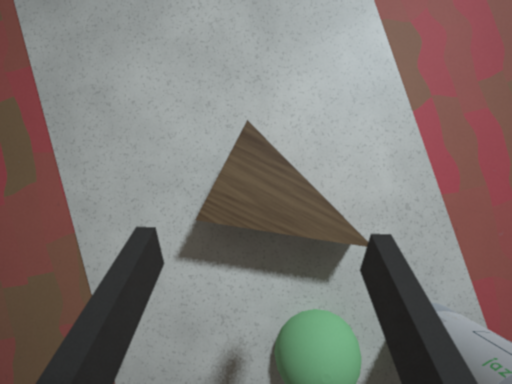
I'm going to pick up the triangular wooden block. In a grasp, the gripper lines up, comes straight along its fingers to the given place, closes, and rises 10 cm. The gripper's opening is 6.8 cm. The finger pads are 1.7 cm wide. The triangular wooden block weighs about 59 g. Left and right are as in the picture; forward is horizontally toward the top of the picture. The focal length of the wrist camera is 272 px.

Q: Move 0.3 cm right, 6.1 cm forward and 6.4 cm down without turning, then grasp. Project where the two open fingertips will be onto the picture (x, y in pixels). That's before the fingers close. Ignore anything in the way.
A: (209, 123) and (325, 125)

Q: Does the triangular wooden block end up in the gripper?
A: No

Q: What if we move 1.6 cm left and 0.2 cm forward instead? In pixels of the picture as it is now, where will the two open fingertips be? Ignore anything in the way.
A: (115, 236) and (314, 242)

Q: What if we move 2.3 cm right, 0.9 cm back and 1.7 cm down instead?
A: (234, 260) and (406, 265)

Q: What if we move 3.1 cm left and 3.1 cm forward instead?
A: (75, 152) and (270, 156)
